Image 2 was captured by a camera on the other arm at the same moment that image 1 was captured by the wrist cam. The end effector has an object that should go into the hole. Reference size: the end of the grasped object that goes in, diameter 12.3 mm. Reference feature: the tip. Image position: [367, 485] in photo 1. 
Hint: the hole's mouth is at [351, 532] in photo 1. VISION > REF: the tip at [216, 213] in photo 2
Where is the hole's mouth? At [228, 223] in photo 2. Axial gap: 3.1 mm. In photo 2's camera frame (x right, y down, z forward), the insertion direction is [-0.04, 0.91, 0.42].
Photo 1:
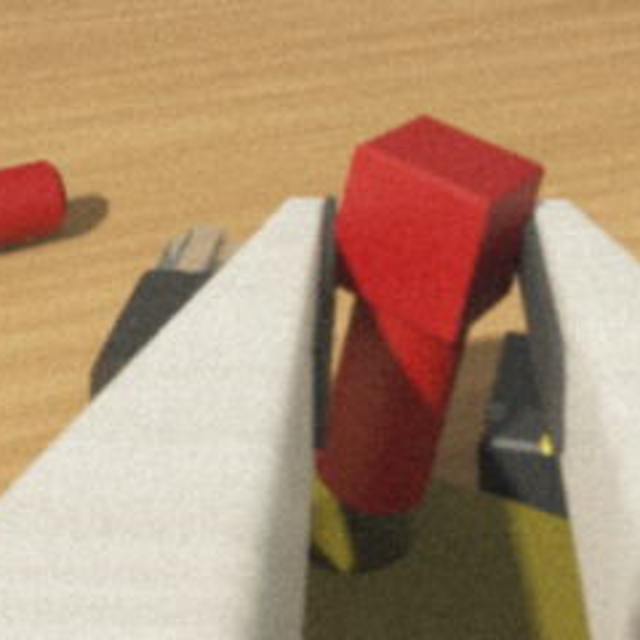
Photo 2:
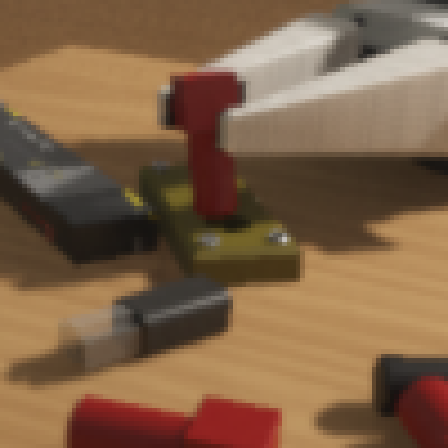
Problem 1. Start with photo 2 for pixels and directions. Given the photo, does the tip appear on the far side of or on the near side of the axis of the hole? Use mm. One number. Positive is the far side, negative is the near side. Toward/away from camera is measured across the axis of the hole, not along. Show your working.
Photo 2: tip at [216, 213], hole at [228, 223]
Photo 1: tip at [367, 485], hole at [351, 532]
Let g be the gap along the axis, d the offset away from photo 2's camera, and s the offset to the right in photo 2
s ≈ -3.4 mm
In photo 2 it looks 2.4 mm out along the axis: 0.93 g + 0.37 d = 2.4
In photo 1 it looks 4.4 mm out along the axis: 0.81 g - 0.42 d - 0.4 s = 4.4
Solving: g = 3.1 mm, d = -1.3 mm
Final answer: -1.3
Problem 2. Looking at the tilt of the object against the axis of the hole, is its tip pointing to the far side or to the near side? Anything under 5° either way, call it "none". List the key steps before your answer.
If it were straight, the object would be seen about 69° from end-on
It's seen about 79° from end-on
Its rear end leans 79 - 69 = 10° to the far side, so its tip points to the near side
Final answer: near side
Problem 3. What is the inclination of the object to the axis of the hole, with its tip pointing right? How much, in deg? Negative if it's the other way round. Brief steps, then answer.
Tip at [216, 213]
30 mm back along its center line: [205, 102]
If it were straight, that would be at [223, 105]
The difference has a component of 18.1 px left
At about 3.82 px/mm, that's 18.1 / 3.82 = 4.7 mm
Its rear end leans asin(4.7 / 30) = 9° that way, so its tip points right
Final answer: 9
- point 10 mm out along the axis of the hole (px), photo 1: [351, 443]
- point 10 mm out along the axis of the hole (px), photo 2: [230, 188]
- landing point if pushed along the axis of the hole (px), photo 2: [216, 224]
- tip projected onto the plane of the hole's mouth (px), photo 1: [367, 512]
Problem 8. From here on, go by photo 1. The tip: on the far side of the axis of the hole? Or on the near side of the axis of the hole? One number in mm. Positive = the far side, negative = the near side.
3.2
